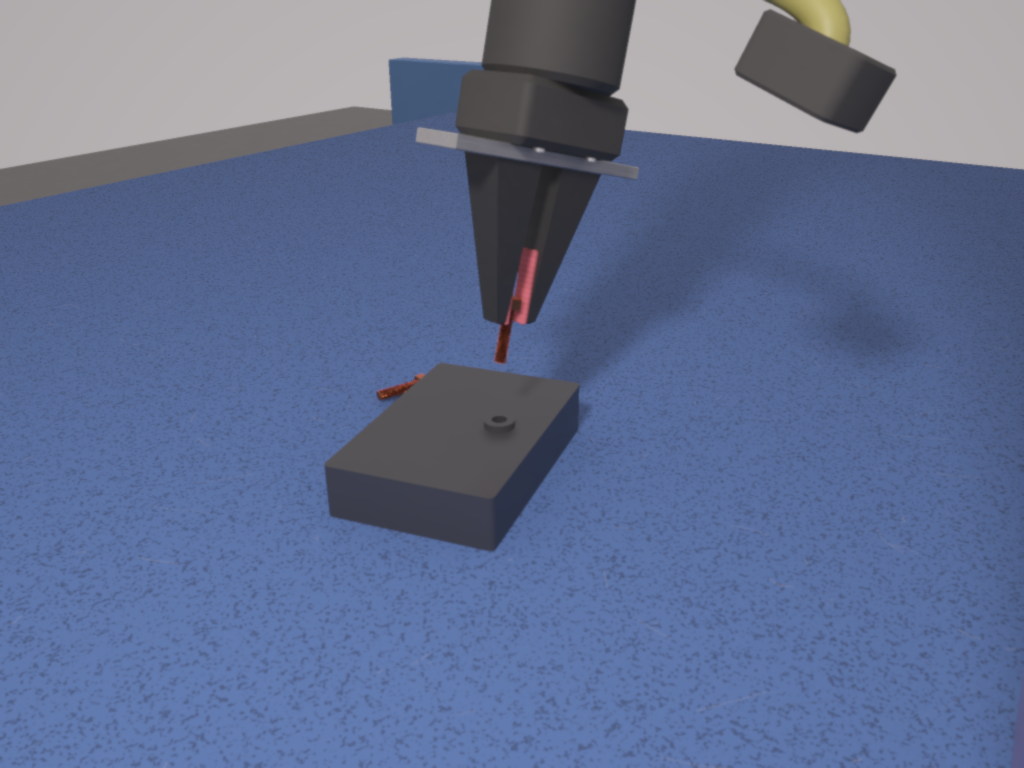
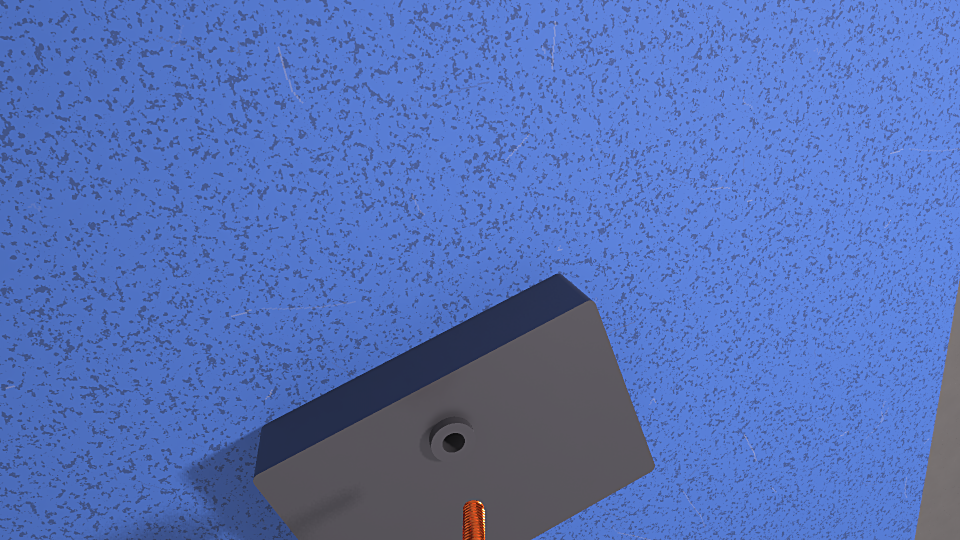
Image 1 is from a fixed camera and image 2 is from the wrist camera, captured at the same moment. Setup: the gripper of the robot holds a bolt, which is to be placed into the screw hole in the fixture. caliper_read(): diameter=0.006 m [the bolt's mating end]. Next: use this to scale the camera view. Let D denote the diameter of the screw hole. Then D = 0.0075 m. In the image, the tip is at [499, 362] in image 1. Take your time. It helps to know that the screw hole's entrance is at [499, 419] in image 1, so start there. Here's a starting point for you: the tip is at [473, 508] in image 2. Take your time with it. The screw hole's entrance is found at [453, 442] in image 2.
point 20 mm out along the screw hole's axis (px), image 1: [498, 380]
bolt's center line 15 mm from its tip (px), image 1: [505, 330]
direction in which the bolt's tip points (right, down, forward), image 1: [-0.16, 0.96, 0.24]
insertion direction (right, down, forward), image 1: [0.01, 0.91, 0.42]
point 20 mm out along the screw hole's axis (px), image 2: [469, 485]
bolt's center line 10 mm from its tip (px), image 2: [473, 537]
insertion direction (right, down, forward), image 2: [-0.25, -0.31, 0.91]
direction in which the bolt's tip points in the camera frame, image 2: [0.00, -0.33, 0.94]
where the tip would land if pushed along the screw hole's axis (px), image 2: [450, 443]
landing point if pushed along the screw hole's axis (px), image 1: [500, 418]

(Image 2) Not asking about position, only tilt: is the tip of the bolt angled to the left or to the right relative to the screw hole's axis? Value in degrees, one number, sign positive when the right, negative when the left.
14

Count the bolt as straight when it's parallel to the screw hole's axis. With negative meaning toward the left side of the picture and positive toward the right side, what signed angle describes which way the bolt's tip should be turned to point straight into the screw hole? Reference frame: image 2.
-14°

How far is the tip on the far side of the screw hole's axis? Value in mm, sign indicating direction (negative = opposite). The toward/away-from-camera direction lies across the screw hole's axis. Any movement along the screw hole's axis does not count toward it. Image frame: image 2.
-0.3

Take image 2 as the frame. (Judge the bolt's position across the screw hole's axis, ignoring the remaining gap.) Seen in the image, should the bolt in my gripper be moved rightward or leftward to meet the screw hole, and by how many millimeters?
Rightward, 0.9 mm

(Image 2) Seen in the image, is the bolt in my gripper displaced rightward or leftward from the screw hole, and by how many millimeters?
Leftward, 0.9 mm

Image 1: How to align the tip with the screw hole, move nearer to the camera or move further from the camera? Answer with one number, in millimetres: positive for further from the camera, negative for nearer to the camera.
-0.6

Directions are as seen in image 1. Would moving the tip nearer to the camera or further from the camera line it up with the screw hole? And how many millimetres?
nearer, 0.6 mm
